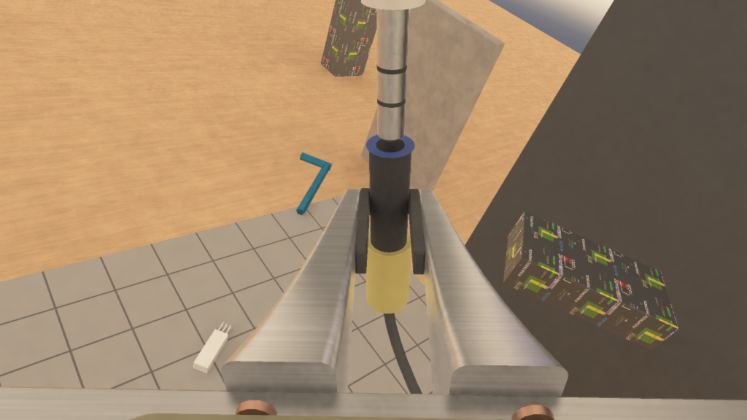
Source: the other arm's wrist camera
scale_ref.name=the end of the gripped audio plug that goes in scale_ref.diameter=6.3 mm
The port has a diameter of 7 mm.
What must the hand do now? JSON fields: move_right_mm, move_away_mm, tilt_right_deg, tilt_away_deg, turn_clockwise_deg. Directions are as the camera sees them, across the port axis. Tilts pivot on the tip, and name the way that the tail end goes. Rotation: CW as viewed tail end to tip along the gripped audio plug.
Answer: {"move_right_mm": 0.0, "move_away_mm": 0.2, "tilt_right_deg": 0, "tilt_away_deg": 0, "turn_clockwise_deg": 0}
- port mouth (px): (390, 144)
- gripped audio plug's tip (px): (390, 136)
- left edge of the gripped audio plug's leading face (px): (381, 136)
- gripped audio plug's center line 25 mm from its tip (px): (392, 27)
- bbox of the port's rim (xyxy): [375, 137, 404, 152]
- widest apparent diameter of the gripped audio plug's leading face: 19 px
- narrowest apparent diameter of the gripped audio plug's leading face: 9 px
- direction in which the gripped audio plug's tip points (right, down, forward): [0.00, 0.77, 0.64]
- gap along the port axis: 2.3 mm
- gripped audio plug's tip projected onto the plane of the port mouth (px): (390, 145)
